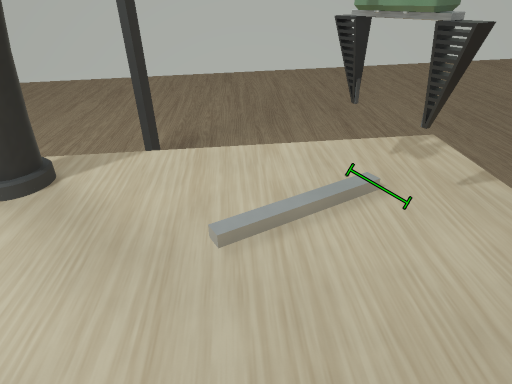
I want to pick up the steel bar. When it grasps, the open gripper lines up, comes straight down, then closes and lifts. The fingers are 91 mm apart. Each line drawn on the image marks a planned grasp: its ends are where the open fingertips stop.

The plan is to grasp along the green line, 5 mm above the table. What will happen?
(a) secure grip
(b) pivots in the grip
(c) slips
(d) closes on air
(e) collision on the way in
b

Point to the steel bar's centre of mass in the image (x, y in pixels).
(302, 205)
